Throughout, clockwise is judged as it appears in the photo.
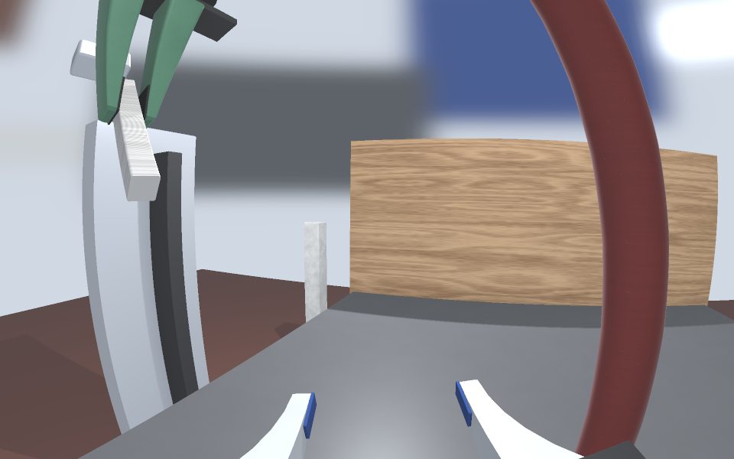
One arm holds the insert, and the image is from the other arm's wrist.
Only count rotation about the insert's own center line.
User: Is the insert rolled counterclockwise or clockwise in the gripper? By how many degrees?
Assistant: Counterclockwise, 10.0 degrees
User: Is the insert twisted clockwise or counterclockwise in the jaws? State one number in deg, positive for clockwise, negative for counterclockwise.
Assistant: -10.0
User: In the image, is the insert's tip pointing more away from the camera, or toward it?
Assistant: Toward
